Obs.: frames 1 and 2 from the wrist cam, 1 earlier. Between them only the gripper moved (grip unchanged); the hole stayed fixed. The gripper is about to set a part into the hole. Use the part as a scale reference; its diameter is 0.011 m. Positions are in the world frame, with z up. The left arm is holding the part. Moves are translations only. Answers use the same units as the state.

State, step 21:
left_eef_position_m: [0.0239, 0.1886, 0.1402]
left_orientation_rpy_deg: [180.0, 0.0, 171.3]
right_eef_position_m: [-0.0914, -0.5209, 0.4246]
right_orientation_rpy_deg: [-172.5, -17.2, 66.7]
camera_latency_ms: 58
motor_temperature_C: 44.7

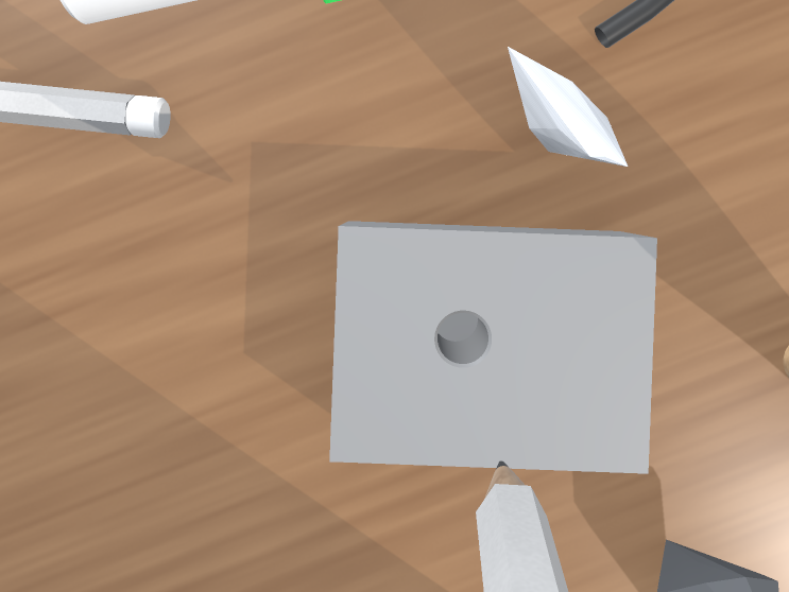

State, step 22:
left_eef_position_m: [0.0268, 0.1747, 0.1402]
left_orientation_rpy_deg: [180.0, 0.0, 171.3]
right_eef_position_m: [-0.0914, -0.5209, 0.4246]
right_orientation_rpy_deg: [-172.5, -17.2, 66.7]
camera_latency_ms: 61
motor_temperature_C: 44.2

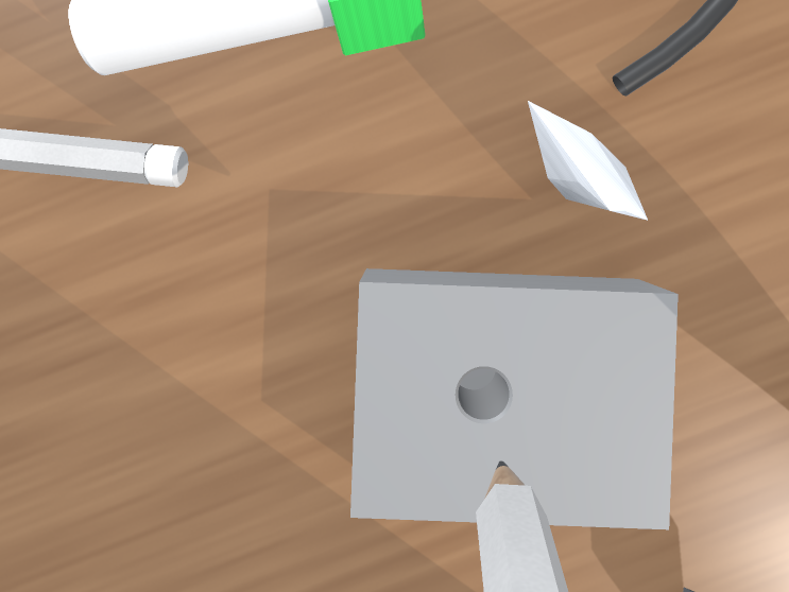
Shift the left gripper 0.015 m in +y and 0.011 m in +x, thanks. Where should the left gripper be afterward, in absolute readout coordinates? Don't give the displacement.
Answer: [0.0378, 0.1897, 0.1402]

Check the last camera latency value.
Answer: 61 ms

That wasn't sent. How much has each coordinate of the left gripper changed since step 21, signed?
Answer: [0.0029, -0.0139, 0.0000]

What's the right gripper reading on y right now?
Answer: -0.5209
